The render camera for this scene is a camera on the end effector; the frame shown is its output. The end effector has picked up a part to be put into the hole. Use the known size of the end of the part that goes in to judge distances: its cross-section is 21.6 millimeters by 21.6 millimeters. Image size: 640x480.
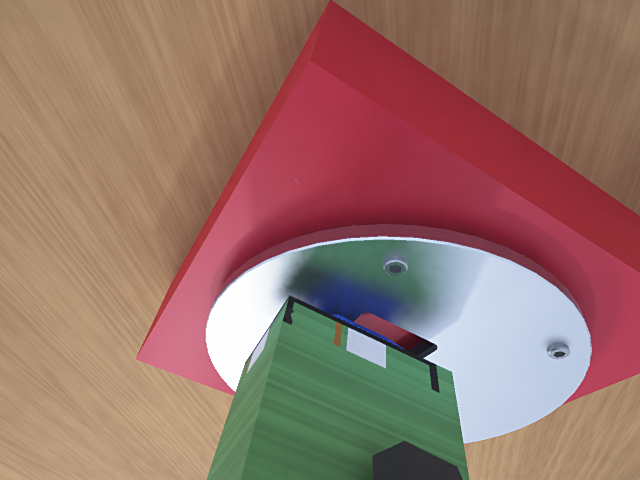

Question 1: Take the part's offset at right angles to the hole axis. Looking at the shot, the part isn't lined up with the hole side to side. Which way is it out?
Left

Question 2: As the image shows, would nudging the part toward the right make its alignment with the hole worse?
No

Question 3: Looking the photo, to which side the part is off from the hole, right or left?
Left

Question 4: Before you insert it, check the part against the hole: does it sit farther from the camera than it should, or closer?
Closer

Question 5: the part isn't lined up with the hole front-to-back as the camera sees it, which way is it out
forward, toward the camera

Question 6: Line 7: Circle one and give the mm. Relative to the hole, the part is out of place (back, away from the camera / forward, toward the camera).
Forward, toward the camera, 5 mm

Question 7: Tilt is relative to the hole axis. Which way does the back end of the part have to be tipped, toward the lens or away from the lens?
Away from the lens

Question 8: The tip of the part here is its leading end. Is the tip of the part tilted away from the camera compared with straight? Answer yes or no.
yes

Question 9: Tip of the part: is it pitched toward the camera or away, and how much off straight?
Away, 10°

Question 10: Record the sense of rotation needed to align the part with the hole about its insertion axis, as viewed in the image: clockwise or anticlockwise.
clockwise

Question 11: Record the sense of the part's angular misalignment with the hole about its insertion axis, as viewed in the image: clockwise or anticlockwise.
anticlockwise

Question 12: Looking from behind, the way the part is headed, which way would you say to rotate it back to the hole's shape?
Clockwise.
